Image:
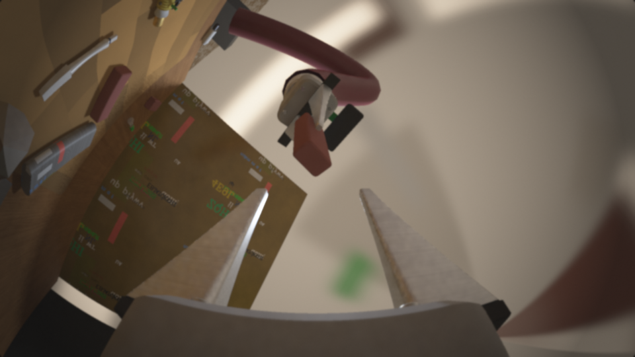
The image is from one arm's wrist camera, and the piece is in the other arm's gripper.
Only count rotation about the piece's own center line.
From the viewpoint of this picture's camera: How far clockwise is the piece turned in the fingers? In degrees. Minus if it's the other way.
13
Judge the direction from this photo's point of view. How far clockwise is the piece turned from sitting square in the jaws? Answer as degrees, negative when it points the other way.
13
